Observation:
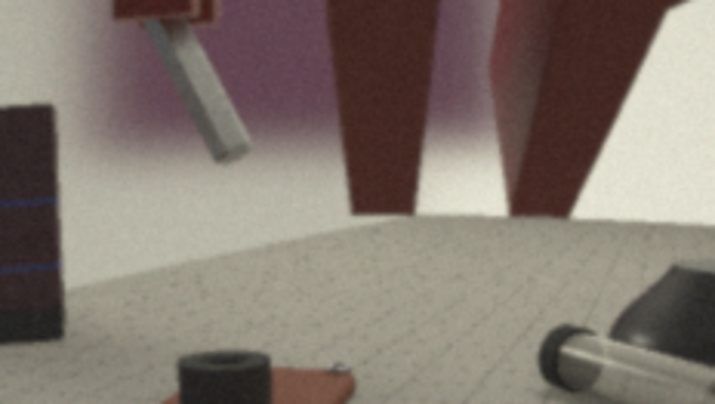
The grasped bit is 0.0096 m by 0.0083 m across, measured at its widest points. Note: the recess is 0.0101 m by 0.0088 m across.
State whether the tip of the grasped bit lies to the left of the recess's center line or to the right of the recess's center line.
Right
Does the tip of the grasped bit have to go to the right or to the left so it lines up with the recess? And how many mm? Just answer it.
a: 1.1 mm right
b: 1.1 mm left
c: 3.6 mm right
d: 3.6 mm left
d
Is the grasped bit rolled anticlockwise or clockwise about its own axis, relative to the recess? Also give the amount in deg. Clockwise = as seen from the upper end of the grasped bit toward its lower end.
Hard to tell from this view: probably between 27 degrees clockwise and 6 degrees anticlockwise. A closer look or another angle would help.
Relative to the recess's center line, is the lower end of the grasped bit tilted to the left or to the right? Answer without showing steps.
Right
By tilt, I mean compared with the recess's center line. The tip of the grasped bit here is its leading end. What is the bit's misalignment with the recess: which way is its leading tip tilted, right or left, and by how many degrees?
Right, 25 degrees
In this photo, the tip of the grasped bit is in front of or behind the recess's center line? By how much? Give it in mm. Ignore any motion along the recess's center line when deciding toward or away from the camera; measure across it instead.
Unclear from this view: probably between 11.0 mm in front and 4.0 mm behind. A closer look or another angle would help.
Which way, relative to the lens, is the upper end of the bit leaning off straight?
Away from the lens
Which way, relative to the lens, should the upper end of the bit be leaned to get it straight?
Toward the lens
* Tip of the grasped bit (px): x=235, y=156
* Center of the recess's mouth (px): x=224, y=359
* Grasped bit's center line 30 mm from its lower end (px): x=176, y=44
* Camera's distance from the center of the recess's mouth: 21.3 cm
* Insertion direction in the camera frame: [0.01, 0.97, 0.25]
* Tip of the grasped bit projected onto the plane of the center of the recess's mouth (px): x=240, y=360
